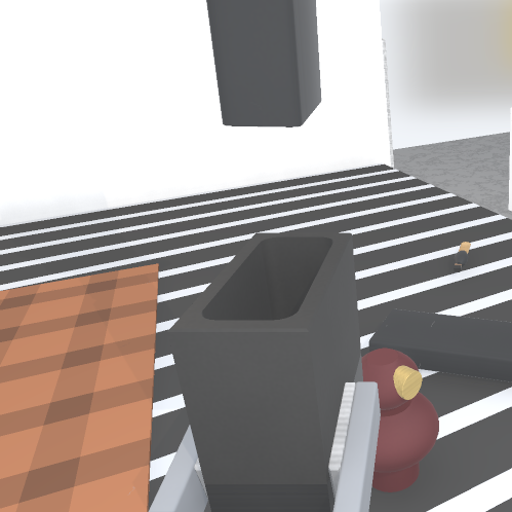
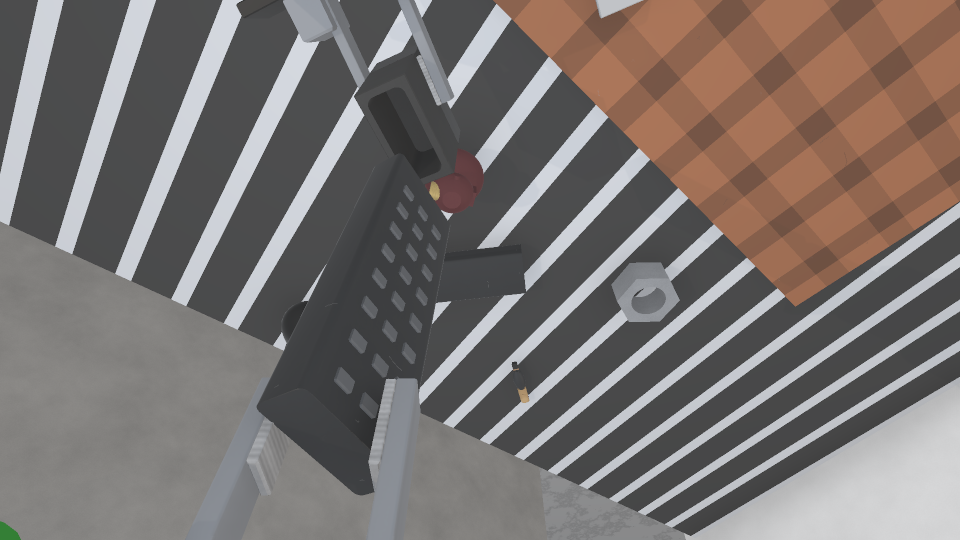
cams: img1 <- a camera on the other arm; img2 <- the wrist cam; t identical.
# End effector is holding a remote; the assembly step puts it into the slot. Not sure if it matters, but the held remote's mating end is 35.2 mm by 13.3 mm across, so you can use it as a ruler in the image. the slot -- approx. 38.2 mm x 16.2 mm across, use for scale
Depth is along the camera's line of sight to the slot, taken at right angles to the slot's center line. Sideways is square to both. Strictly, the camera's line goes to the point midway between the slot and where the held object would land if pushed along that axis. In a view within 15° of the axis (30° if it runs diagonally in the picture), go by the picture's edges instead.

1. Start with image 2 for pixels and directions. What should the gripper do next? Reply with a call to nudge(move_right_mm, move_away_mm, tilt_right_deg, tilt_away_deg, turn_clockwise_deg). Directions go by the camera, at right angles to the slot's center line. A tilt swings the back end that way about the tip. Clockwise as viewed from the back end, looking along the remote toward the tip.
nudge(-9.8, -10.5, 1, -1, 6)

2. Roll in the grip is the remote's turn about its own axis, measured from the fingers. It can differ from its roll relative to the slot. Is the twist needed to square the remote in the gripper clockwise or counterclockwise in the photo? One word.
clockwise
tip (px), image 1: [279, 111]
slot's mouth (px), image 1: [276, 271]
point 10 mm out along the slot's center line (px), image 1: [269, 223]
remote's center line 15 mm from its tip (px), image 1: [271, 27]
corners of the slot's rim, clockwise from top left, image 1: [264, 237], [335, 237], [293, 320], [194, 320]
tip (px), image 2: [413, 198]
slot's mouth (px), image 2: [405, 136]
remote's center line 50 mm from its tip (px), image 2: [387, 277]
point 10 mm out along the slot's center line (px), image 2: [402, 145]
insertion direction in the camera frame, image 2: [0.02, -0.57, 0.82]
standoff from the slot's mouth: 28.2 mm
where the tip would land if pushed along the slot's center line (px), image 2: [421, 166]
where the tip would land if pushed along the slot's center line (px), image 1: [295, 244]

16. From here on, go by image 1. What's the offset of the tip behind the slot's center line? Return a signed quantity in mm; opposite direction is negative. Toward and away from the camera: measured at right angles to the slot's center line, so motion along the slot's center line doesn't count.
+13.7
